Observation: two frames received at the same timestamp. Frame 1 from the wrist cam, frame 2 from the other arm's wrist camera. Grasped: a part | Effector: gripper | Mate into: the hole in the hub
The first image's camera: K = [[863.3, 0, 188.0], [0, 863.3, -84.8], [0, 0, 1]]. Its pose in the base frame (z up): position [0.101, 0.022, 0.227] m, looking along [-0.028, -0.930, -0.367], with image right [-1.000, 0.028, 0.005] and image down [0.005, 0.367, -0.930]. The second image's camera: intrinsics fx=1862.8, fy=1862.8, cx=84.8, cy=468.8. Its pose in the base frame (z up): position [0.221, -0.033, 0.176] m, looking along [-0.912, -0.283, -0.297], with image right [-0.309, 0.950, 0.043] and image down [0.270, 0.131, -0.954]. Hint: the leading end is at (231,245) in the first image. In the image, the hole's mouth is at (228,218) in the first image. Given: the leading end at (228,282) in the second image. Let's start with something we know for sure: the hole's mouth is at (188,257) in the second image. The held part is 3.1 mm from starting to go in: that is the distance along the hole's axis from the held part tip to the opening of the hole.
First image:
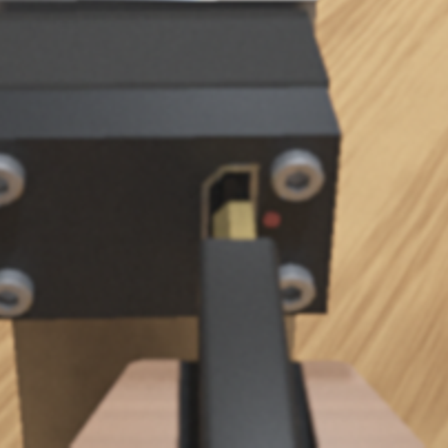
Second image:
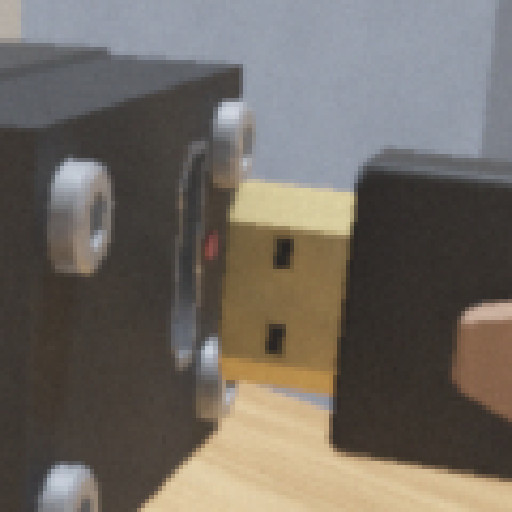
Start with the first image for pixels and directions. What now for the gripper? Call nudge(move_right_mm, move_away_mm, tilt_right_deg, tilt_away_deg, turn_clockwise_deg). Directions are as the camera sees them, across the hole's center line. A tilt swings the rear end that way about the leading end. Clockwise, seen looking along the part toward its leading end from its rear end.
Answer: nudge(0.0, -1.5, 2, -1, 0)
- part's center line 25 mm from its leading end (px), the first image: (243,437)
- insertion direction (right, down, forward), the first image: [-0.03, -0.37, 0.93]
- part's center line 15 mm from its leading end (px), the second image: (438,311)
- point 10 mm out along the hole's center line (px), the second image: (326,271)
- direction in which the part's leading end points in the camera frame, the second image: [-0.94, -0.16, 0.30]
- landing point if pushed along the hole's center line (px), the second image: (187,278)
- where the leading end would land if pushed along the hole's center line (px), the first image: (229,228)
